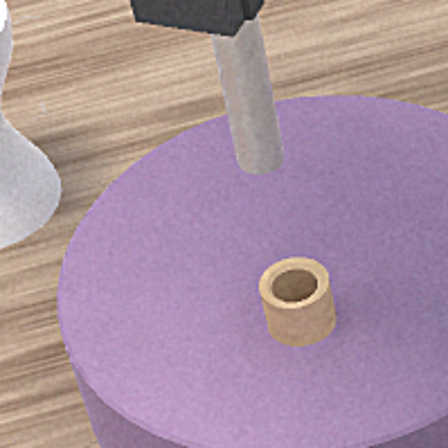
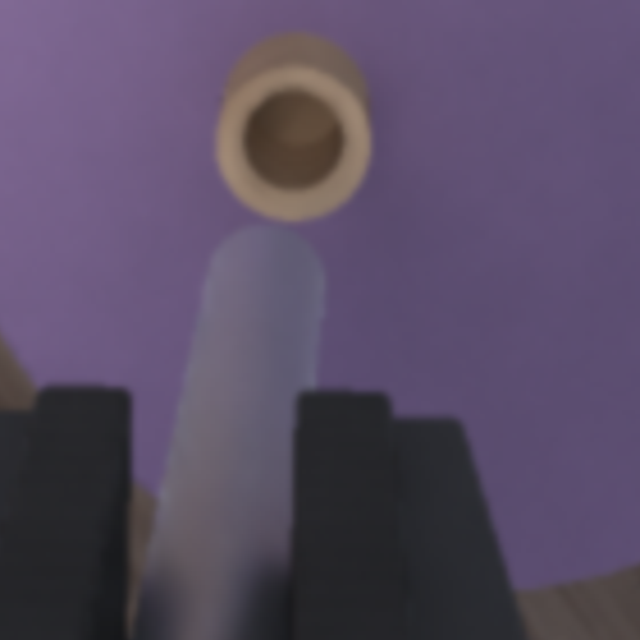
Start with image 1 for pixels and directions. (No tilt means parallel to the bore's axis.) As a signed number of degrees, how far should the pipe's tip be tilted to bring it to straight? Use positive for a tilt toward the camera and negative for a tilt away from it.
+2°
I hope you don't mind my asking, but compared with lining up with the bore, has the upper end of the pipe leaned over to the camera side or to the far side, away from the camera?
Camera side
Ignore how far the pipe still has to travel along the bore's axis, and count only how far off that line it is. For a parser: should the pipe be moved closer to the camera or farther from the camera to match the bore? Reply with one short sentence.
It should be moved farther from the camera.
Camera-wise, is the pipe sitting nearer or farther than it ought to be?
nearer
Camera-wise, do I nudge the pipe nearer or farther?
farther
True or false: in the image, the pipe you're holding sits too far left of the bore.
True
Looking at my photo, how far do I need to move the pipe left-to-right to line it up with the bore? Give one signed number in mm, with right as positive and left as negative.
+1 mm
